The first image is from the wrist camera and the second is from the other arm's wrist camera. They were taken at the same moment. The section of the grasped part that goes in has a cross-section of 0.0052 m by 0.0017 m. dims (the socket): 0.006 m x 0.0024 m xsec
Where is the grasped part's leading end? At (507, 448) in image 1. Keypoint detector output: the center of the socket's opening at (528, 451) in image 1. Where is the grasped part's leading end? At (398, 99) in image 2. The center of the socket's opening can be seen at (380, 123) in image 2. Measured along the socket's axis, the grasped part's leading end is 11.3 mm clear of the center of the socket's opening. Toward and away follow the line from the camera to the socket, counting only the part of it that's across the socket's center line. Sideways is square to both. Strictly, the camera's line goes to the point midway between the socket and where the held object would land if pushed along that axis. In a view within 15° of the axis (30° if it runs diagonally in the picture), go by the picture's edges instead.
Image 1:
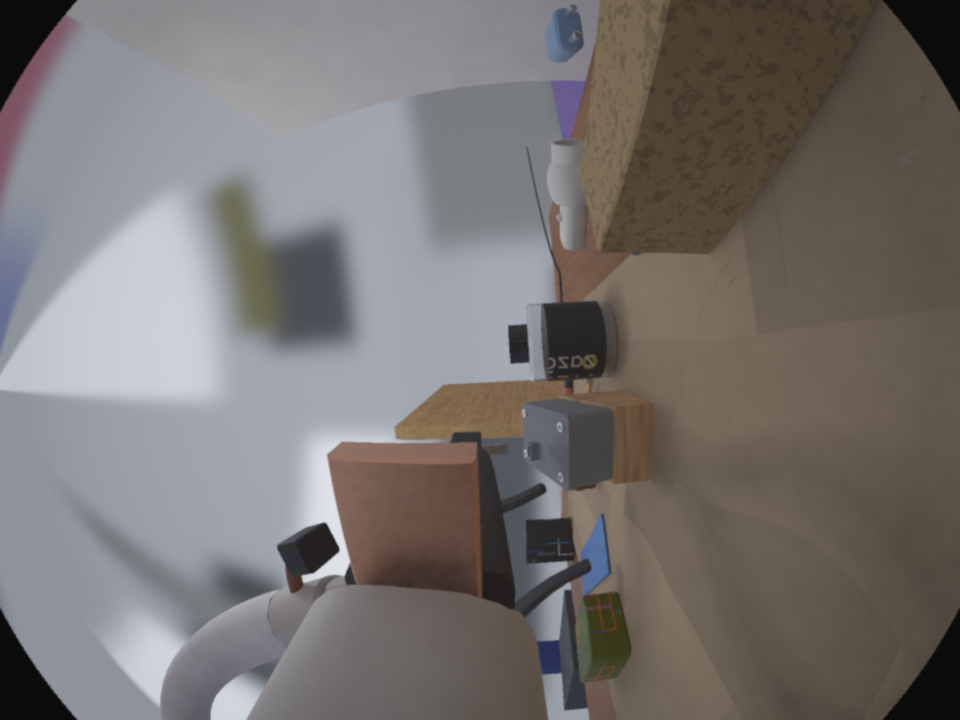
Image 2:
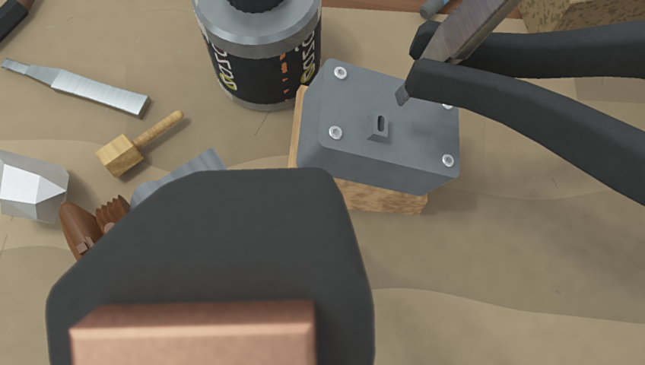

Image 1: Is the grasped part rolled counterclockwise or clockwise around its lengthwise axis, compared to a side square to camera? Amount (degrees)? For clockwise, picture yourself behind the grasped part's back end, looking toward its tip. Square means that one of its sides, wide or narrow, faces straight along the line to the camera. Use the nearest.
Hard to tell from this view: probably between 14.0° clockwise and 31.0° counterclockwise. A closer look or another angle would help.

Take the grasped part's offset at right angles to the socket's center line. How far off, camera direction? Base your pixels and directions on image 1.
1.1 mm too close to the camera.

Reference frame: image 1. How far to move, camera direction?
1.1 mm away from the camera.

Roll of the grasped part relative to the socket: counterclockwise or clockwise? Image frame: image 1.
Counterclockwise

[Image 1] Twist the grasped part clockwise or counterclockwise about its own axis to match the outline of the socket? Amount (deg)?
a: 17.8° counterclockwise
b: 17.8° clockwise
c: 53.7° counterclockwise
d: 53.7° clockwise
b

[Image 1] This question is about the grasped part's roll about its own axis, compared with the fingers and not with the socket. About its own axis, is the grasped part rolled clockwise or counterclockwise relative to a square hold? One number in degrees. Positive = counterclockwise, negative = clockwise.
23.6

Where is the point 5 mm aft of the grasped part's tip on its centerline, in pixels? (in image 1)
(497, 449)

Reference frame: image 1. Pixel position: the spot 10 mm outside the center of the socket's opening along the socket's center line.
(510, 454)

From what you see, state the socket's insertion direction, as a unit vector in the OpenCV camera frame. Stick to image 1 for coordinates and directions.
[0.97, -0.06, 0.24]

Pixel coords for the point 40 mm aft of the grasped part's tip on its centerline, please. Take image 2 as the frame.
(476, 16)

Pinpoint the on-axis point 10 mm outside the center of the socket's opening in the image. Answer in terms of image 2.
(395, 110)

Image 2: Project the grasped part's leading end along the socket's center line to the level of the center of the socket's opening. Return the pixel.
(381, 114)

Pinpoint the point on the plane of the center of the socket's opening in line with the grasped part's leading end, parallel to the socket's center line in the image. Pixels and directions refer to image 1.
(528, 445)

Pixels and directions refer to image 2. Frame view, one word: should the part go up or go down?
down

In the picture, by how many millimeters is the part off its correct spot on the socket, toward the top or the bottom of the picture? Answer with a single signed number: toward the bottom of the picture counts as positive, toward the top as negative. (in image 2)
-1.9 mm
